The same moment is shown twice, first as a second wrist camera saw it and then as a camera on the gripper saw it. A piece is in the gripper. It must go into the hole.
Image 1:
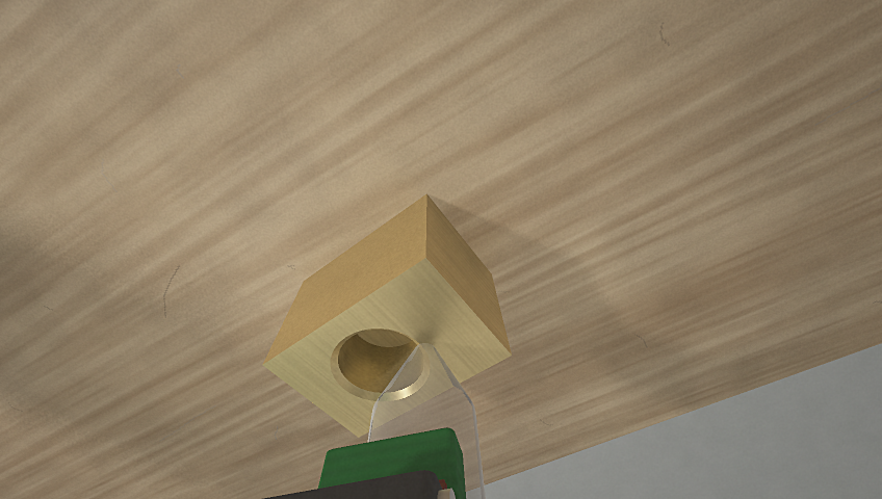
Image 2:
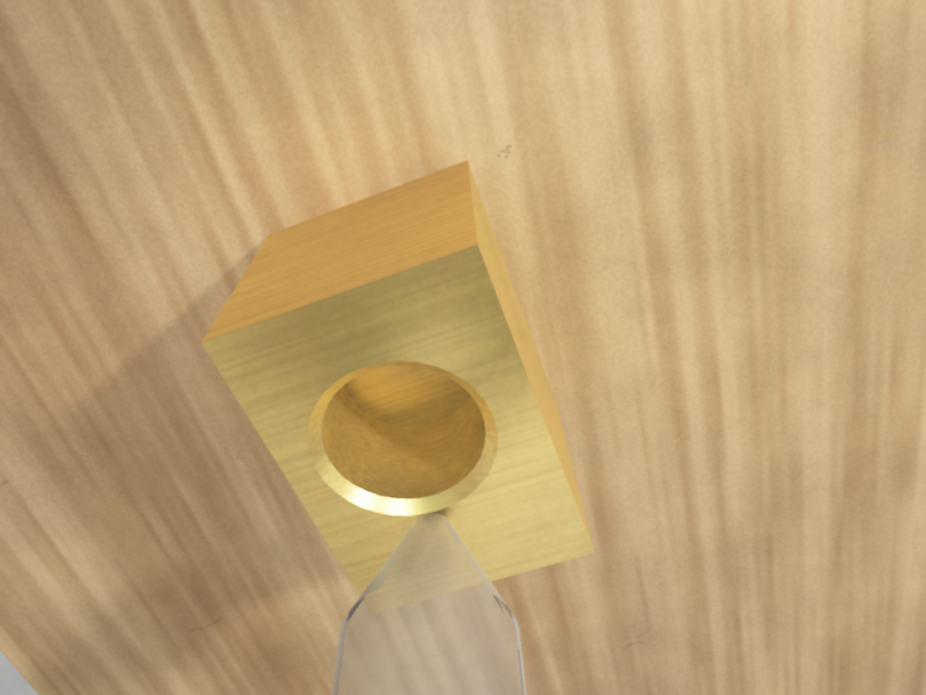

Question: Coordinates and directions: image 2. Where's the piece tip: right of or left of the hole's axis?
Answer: Right
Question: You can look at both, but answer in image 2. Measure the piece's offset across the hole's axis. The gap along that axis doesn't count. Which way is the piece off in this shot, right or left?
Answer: It's off to the right.
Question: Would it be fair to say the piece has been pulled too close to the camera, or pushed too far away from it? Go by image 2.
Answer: pushed
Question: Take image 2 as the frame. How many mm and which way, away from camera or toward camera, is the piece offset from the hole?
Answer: 16.2 mm away from the camera.
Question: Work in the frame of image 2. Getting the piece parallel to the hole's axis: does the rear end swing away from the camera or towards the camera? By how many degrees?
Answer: 0°
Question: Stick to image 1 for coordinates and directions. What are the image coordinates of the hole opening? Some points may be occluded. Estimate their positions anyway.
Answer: [380, 367]
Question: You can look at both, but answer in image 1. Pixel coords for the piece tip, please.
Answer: [425, 351]
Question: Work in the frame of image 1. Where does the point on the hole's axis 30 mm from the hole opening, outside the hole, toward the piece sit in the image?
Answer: [368, 453]
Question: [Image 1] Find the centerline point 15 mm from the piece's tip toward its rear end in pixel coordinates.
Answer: [424, 389]
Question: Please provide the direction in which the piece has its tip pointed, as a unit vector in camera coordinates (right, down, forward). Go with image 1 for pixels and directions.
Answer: [-0.02, -0.49, 0.87]
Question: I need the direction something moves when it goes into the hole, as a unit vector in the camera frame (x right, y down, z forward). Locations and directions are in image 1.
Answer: [-0.02, -0.49, 0.87]
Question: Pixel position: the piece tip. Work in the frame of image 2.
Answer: [432, 527]
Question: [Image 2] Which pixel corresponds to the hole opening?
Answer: [403, 443]
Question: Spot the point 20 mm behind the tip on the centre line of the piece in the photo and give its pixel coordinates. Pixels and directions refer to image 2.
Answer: [430, 620]
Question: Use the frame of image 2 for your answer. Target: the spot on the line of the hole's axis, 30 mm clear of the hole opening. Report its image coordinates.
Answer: [391, 581]
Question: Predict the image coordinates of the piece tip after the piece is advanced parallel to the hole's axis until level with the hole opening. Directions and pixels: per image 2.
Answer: [432, 517]
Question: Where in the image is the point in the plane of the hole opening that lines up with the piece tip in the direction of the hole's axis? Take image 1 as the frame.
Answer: [425, 345]
